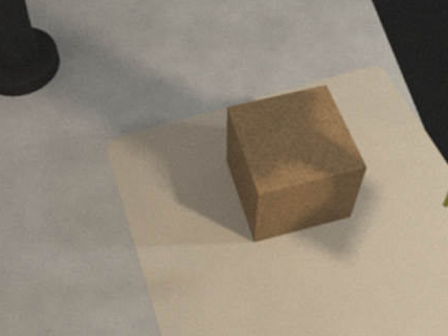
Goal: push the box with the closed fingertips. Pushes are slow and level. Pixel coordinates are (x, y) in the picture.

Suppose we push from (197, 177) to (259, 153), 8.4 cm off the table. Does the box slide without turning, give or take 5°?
Yes.
